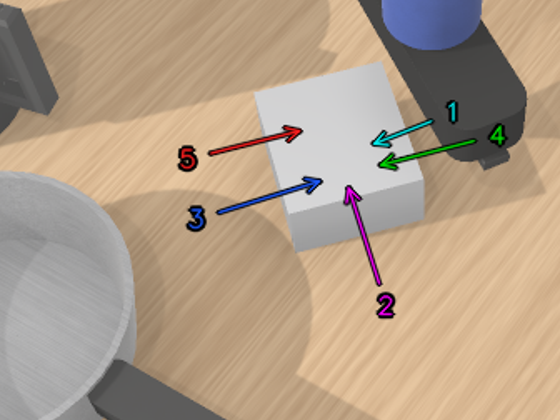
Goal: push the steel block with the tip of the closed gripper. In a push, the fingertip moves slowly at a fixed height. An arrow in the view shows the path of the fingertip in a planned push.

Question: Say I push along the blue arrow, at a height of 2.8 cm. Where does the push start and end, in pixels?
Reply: From (218, 212) to (319, 181)

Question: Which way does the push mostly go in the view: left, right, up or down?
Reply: right

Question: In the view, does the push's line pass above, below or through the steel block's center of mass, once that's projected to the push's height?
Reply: Below it

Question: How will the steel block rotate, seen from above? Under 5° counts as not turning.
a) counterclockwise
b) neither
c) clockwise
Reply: a
